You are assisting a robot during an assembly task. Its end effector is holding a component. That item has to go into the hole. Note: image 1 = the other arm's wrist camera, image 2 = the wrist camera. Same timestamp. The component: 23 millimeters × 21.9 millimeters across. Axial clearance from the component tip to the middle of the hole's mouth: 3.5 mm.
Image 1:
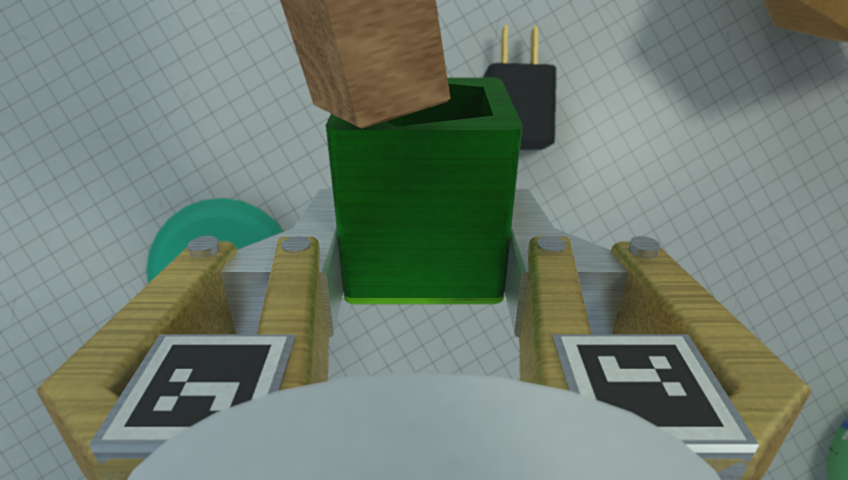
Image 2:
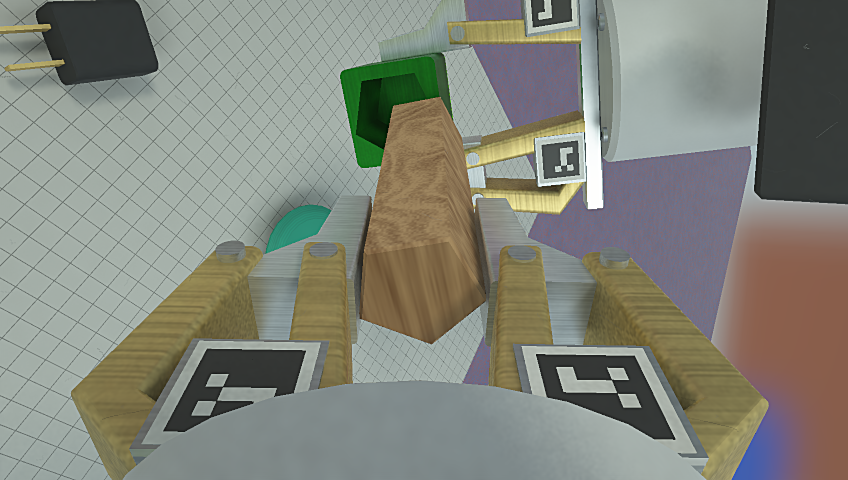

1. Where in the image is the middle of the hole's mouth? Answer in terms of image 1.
(423, 100)
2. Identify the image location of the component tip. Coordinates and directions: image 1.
(387, 95)
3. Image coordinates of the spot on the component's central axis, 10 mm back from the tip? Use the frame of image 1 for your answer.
(373, 31)
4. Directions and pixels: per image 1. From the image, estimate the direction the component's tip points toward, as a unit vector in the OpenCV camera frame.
[0.17, 0.78, 0.61]
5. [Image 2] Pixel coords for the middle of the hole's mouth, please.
(394, 114)
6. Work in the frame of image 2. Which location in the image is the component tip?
(422, 132)
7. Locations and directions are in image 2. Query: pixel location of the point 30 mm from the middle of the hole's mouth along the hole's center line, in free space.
(373, 132)
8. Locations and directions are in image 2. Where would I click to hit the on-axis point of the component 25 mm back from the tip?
(422, 163)
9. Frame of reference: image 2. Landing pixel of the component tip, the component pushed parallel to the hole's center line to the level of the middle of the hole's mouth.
(424, 130)
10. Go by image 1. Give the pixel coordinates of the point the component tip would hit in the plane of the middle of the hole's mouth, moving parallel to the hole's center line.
(388, 116)
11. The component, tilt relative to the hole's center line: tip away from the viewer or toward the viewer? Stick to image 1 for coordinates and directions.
away
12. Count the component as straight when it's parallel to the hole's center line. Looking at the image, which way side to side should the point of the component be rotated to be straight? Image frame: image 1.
Left
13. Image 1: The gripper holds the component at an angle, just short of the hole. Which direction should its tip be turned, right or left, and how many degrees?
Left, 10 degrees
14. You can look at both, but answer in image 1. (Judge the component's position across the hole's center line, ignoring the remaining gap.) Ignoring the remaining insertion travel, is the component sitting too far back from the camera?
No.
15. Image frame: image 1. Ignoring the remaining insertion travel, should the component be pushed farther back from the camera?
Yes.
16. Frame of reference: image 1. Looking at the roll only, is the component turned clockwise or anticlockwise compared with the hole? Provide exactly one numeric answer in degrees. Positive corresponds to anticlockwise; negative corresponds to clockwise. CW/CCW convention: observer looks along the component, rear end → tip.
2
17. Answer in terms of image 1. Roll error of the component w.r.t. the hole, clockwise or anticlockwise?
anticlockwise
